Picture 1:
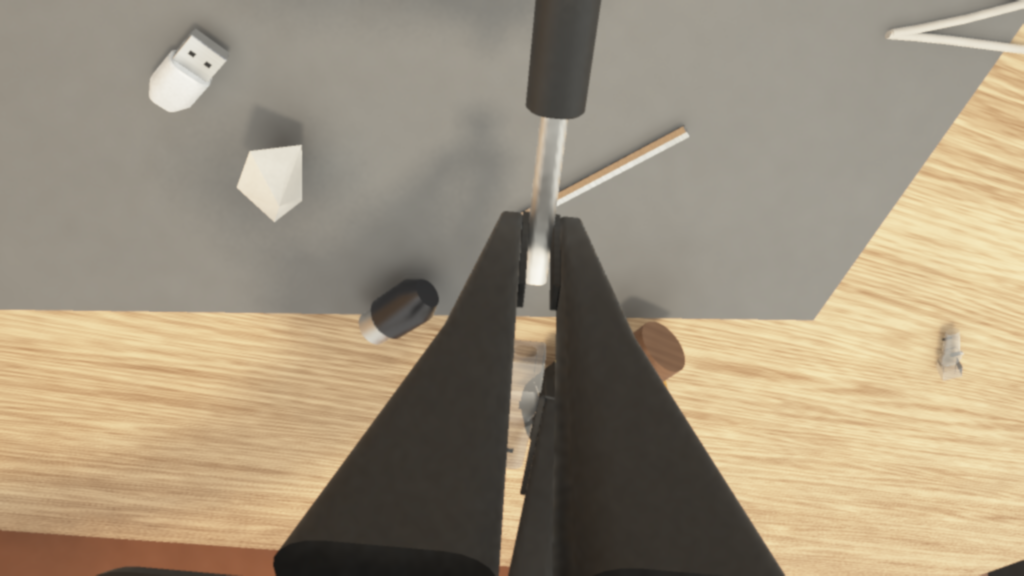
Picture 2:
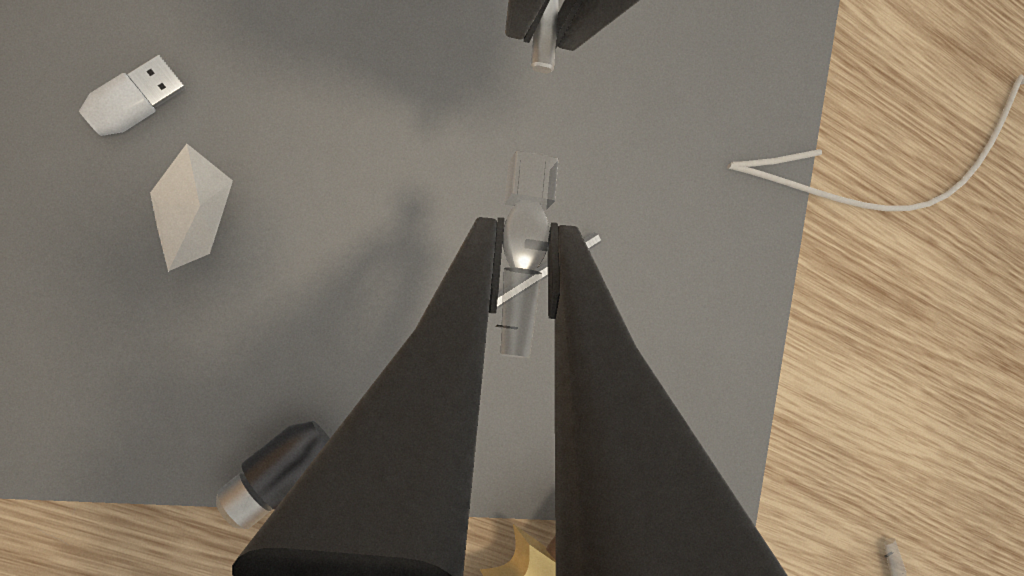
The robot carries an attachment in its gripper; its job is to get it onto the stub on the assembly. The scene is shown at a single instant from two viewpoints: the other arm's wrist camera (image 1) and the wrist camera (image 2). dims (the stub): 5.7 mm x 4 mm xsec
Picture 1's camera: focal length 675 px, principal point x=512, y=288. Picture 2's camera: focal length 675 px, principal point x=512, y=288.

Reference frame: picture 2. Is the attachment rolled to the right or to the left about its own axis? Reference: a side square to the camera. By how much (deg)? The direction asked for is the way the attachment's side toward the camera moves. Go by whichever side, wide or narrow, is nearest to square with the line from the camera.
right, 13°
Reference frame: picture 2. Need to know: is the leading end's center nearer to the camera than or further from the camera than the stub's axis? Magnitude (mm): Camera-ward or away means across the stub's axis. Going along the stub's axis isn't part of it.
further, 1.4 mm
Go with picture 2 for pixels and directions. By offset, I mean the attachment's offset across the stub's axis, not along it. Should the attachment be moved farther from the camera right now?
No
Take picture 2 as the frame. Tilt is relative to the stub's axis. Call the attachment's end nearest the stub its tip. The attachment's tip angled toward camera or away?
toward
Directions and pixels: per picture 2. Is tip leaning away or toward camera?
toward
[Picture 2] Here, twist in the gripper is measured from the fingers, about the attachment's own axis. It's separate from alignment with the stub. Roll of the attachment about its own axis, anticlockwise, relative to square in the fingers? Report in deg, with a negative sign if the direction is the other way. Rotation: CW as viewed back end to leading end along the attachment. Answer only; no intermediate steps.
-10
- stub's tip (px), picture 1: x=534, y=281
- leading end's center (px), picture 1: x=525, y=350
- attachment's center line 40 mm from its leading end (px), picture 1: x=513, y=450
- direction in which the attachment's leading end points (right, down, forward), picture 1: [0.08, -0.79, -0.61]
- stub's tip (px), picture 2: x=542, y=69
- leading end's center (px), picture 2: x=533, y=160
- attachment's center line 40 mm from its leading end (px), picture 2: x=517, y=329
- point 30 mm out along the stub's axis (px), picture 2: x=532, y=186
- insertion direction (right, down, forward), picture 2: [0.08, -0.97, 0.24]
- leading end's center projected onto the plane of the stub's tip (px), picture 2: x=540, y=72
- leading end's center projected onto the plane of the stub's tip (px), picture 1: x=534, y=278
